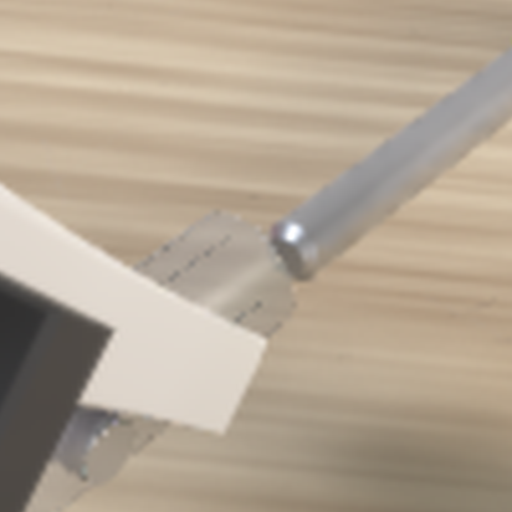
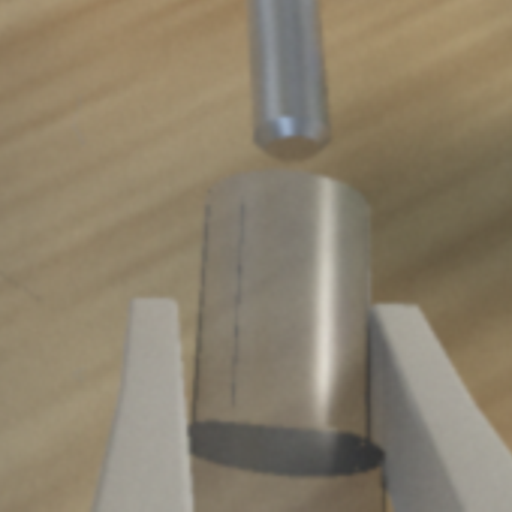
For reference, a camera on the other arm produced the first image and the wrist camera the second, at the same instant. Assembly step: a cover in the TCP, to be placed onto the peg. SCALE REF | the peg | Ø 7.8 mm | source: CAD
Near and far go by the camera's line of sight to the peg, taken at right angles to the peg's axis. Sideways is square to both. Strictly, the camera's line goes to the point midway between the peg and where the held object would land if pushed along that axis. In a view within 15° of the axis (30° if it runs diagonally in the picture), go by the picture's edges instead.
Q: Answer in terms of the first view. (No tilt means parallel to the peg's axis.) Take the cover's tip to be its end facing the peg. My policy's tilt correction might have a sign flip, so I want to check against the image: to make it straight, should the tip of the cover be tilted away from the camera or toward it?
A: The tip should be tilted away from the camera.
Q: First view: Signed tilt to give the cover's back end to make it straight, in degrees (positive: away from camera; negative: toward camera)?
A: -6°
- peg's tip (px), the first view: (285, 257)
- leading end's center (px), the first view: (245, 269)
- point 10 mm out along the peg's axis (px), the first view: (231, 298)
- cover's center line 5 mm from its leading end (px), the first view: (215, 291)
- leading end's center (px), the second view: (286, 201)
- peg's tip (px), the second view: (292, 148)
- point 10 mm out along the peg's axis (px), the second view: (299, 248)
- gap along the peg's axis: 6.1 mm
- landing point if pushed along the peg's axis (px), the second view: (283, 141)
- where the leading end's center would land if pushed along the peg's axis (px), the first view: (278, 244)
